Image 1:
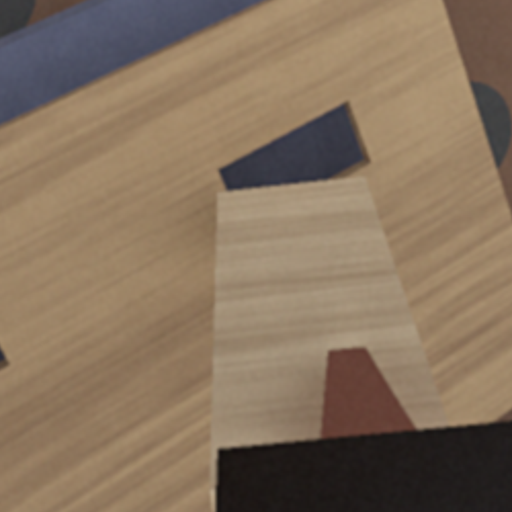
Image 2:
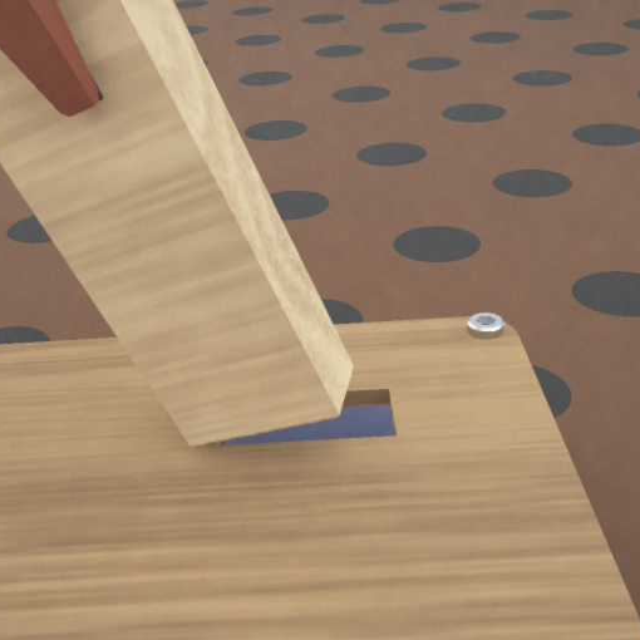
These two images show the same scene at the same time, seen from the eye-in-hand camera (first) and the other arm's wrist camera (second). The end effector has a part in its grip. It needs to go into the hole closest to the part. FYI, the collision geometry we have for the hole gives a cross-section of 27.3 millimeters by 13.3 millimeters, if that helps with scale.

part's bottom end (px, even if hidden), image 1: [293, 211]
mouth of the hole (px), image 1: [297, 166]
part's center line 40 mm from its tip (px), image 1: [314, 348]
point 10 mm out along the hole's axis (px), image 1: [321, 180]
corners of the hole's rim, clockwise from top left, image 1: [217, 169], [348, 100], [371, 162], [244, 233]
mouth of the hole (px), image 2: [307, 416]
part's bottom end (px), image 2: [274, 412]
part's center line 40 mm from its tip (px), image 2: [140, 181]
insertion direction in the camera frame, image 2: [0.07, 0.80, 0.60]
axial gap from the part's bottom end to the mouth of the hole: 4.6 mm
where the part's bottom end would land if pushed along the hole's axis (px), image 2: [276, 436]
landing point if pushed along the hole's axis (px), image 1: [283, 203]
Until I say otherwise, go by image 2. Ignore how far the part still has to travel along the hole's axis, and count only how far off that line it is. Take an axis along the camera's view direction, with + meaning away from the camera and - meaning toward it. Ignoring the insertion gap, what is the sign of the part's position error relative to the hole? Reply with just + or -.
-
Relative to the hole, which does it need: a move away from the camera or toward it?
away
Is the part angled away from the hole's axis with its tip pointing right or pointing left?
right
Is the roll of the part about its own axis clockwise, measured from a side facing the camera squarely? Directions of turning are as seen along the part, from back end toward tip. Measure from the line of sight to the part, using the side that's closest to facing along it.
yes
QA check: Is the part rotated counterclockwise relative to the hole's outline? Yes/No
No
